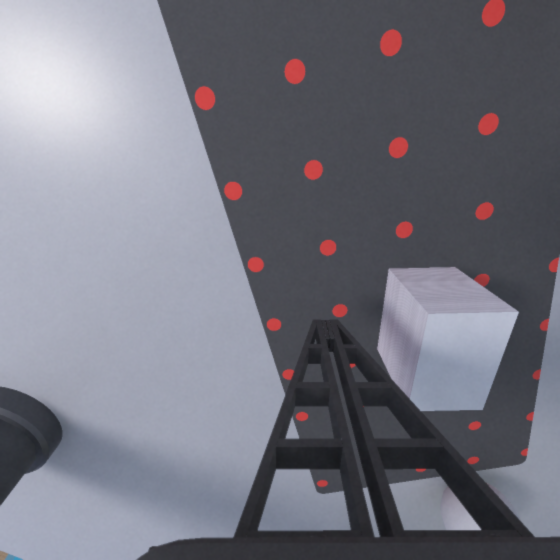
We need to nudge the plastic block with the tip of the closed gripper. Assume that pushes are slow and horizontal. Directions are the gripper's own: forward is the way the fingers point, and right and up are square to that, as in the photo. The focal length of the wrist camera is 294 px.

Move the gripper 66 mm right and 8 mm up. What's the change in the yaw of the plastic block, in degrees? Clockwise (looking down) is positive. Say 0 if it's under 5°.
27
